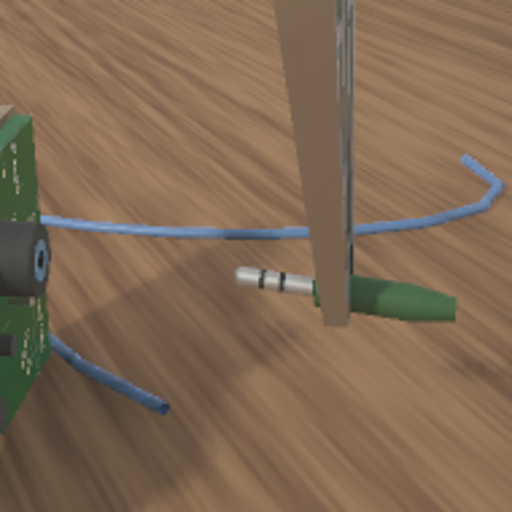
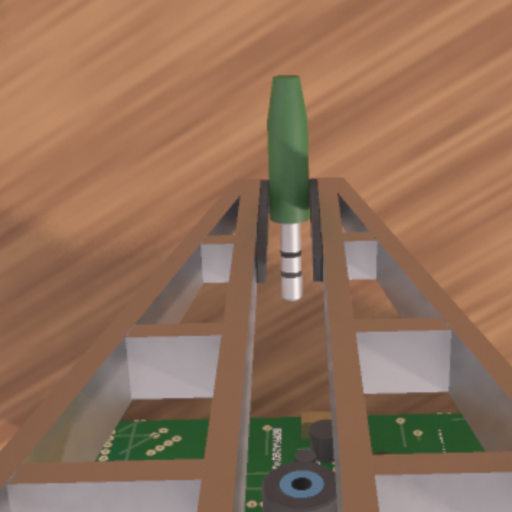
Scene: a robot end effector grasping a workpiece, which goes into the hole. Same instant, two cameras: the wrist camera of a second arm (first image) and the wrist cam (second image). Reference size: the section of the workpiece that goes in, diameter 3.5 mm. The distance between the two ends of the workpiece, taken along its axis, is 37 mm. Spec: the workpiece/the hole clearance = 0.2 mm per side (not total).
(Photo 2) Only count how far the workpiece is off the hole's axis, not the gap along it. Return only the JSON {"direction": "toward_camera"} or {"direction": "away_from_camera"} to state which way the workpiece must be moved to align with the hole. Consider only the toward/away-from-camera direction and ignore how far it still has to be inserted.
{"direction": "toward_camera"}
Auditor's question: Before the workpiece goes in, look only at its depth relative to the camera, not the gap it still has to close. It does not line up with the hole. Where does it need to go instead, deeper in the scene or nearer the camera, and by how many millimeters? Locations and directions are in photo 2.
Nearer the camera, 1 mm
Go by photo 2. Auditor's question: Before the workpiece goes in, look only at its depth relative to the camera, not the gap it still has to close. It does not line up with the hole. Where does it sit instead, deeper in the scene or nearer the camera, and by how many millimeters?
Deeper in the scene, 1 mm
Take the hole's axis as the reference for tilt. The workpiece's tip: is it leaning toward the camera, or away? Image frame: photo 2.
toward
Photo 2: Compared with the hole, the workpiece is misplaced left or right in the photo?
Left
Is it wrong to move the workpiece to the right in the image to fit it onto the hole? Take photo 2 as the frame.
No
